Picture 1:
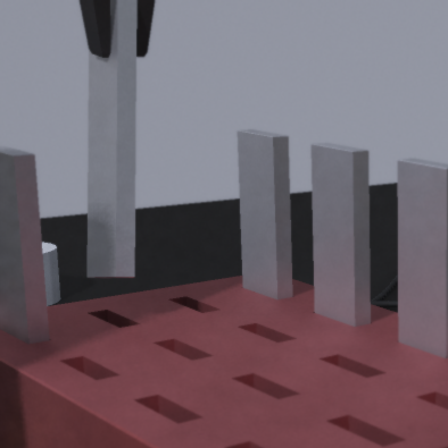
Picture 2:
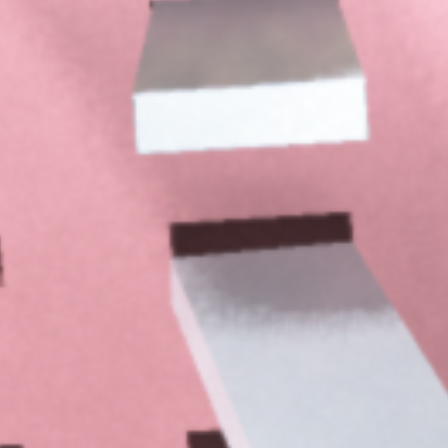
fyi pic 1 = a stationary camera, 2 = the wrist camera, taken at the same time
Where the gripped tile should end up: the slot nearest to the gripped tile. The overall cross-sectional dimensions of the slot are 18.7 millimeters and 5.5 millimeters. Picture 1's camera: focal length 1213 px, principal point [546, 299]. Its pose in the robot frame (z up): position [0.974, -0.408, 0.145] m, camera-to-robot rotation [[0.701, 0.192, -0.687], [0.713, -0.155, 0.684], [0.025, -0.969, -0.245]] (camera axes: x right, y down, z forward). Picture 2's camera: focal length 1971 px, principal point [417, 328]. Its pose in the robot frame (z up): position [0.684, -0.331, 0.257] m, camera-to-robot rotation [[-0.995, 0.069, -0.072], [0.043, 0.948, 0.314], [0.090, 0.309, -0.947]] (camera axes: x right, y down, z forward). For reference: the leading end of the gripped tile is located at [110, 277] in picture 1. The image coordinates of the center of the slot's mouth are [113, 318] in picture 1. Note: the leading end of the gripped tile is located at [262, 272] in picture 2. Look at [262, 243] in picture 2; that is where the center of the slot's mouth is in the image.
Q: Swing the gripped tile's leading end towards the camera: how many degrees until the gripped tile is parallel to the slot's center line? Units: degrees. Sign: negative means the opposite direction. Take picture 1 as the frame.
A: -14
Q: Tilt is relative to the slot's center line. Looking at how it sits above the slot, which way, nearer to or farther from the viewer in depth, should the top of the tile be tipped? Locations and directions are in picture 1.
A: Toward the viewer
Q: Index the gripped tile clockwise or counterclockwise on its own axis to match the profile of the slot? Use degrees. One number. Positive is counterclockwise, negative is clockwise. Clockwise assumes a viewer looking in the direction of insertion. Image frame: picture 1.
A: 2
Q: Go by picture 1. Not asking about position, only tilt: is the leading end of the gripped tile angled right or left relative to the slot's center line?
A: Left
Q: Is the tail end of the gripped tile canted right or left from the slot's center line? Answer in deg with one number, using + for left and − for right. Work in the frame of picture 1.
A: -4
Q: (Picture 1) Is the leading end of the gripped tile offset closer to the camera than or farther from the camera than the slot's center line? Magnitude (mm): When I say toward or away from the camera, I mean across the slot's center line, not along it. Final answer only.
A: 0.2 mm closer
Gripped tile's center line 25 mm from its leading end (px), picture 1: [111, 179]
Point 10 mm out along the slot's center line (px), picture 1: [110, 280]
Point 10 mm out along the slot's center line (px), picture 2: [263, 271]
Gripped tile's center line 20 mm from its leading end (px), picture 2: [310, 366]
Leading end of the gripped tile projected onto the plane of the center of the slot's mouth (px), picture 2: [260, 242]
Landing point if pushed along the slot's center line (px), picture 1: [113, 318]
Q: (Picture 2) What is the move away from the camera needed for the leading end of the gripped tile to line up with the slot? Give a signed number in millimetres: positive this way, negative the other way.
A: 0.1
